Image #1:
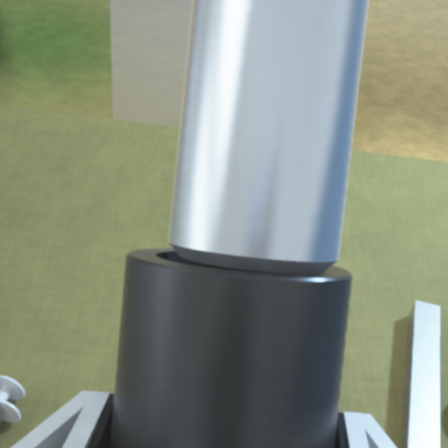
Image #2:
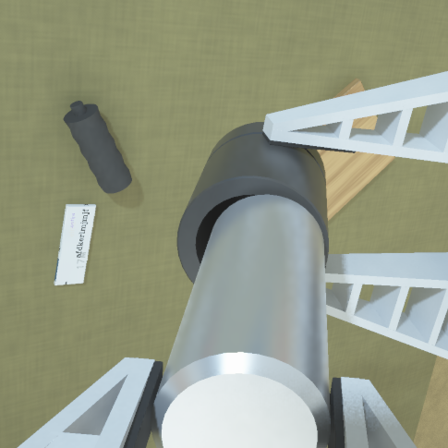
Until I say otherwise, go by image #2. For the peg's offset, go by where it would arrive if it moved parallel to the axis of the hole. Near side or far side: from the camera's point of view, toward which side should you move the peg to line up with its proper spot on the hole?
Far side

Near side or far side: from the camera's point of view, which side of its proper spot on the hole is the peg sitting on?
Near side

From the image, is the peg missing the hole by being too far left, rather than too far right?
No
